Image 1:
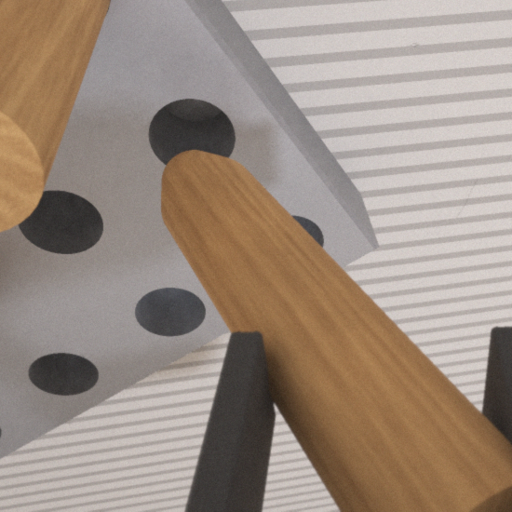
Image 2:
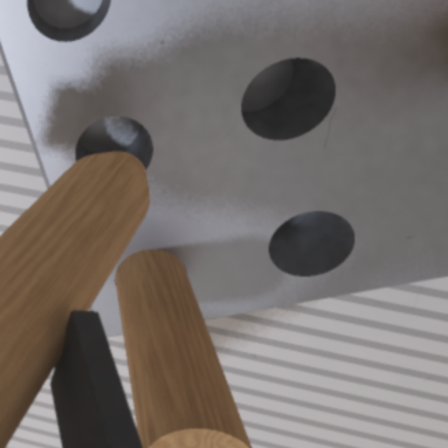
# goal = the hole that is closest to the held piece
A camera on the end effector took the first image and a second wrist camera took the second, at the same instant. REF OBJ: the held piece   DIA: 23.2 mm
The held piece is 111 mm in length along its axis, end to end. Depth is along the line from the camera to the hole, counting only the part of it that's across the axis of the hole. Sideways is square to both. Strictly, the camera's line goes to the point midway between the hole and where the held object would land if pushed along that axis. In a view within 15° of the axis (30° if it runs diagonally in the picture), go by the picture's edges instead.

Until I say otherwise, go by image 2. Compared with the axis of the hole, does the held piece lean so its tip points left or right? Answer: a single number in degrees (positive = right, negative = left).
20
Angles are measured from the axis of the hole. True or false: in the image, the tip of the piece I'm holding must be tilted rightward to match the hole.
False
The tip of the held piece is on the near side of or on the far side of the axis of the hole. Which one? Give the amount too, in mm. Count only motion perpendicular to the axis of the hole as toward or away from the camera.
0.0 mm
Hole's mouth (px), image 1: [192, 137]
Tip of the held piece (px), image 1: [191, 178]
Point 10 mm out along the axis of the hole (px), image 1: [192, 156]
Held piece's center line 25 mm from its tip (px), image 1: [226, 223]
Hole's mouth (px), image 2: [113, 152]
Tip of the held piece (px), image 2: [118, 176]
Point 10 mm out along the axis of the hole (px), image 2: [115, 163]
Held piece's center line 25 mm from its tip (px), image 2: [90, 212]
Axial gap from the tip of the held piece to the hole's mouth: 20.8 mm
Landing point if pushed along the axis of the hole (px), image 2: [113, 152]
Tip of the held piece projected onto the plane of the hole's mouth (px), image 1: [192, 137]
